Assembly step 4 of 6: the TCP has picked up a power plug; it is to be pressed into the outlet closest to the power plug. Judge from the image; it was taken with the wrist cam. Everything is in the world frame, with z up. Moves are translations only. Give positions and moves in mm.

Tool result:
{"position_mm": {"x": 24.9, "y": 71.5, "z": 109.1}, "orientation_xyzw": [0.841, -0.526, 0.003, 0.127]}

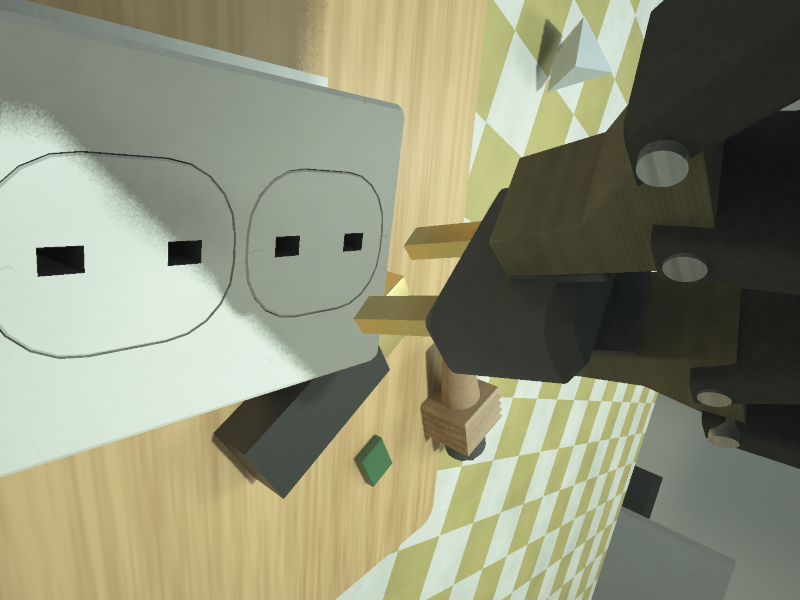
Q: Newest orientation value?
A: [0.841, -0.526, 0.003, 0.127]
